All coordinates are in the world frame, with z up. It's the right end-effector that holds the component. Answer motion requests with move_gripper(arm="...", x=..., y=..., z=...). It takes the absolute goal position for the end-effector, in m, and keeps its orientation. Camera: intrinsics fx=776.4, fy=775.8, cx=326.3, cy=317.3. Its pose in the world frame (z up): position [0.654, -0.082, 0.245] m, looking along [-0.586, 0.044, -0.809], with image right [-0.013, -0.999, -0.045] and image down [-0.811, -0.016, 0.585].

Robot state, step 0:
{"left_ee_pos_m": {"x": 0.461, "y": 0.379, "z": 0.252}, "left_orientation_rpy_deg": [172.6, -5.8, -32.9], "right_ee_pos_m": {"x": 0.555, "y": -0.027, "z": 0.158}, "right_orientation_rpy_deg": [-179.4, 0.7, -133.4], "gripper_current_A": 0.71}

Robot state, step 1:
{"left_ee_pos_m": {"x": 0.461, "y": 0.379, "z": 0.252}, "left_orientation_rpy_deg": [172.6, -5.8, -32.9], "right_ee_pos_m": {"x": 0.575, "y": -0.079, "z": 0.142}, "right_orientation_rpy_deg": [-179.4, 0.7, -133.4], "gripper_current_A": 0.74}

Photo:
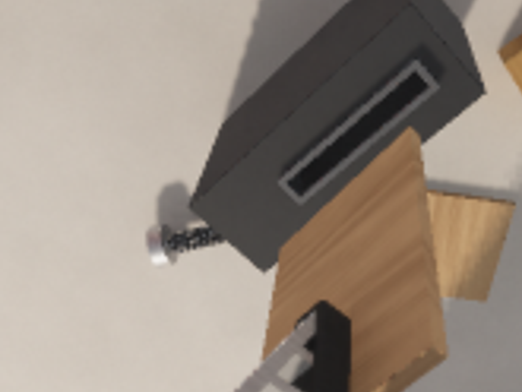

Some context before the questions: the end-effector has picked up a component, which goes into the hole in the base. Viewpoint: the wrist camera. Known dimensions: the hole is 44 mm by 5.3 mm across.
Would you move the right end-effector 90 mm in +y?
move_gripper(arm="right", x=0.575, y=0.011, z=0.142)
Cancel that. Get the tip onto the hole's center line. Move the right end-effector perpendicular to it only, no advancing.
move_gripper(arm="right", x=0.576, y=-0.080, z=0.142)
